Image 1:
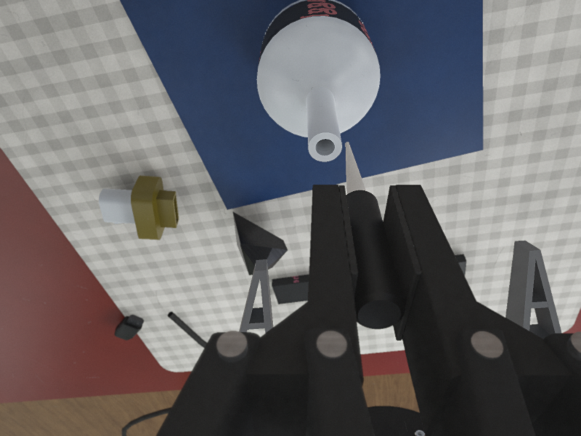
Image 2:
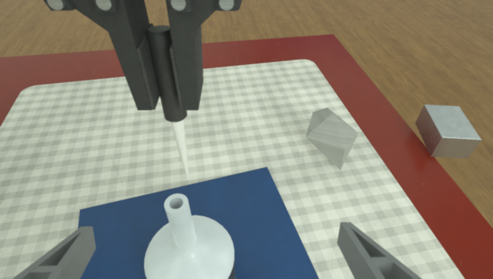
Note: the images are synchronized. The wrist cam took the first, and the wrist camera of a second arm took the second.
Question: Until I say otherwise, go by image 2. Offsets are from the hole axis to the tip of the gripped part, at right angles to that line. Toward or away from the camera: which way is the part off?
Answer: Away from the camera

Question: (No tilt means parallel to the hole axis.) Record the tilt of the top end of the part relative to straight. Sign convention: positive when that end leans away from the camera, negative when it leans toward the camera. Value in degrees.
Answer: 6°

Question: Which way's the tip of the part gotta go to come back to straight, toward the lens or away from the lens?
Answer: Away
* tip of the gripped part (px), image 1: (347, 143)
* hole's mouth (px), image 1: (325, 147)
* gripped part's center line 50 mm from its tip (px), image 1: (362, 225)
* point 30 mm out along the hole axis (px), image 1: (330, 194)
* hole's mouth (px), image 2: (176, 203)
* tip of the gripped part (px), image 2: (188, 179)
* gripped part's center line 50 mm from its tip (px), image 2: (172, 98)
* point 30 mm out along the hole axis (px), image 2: (166, 166)
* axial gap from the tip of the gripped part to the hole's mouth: 10.7 mm
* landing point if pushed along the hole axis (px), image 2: (190, 191)
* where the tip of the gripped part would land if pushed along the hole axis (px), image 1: (344, 128)

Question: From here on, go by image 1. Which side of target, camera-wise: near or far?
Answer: Near.

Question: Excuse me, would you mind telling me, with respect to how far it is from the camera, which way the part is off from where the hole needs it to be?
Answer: Too near the camera
